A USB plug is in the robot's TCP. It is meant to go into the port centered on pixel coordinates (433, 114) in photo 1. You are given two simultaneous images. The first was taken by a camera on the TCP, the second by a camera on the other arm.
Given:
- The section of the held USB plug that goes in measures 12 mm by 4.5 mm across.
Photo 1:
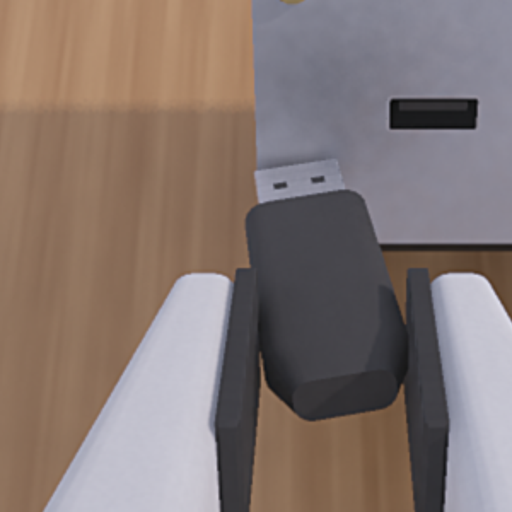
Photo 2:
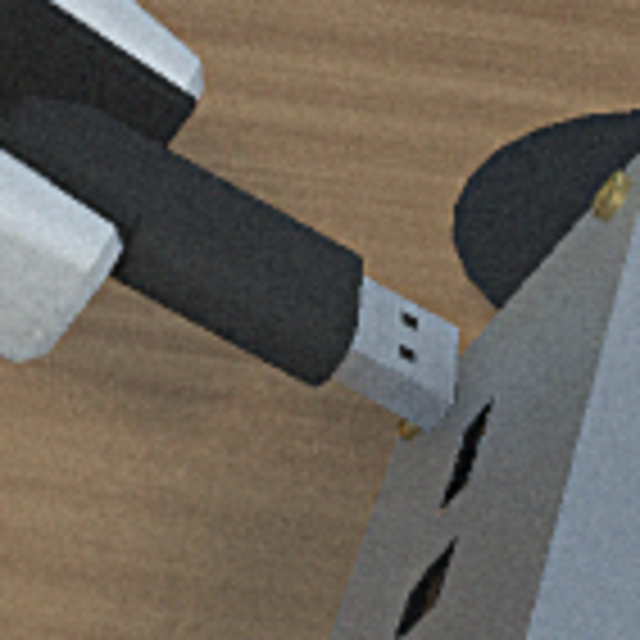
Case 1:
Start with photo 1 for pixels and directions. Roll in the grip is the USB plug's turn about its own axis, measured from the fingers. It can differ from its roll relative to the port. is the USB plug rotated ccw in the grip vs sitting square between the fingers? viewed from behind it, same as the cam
yes

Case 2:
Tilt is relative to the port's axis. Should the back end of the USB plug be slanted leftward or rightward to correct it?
It should be slanted leftward.

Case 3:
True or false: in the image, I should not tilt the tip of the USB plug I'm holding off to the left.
True

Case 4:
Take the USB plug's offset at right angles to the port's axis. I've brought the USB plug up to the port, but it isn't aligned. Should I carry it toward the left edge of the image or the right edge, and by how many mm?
The right edge, 19.9 mm

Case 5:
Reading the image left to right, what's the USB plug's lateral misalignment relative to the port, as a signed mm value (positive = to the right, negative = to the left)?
-19.9 mm

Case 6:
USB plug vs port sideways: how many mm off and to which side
19.9 mm, left

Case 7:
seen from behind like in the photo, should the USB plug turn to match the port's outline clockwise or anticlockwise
clockwise

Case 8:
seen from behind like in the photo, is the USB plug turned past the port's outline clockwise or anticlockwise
anticlockwise

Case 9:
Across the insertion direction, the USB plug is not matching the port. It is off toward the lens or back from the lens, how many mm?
Back from the lens, 8.4 mm.

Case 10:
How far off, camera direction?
8.4 mm too far from the camera.

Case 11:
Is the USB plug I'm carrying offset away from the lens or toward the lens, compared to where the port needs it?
It's offset away from the lens.
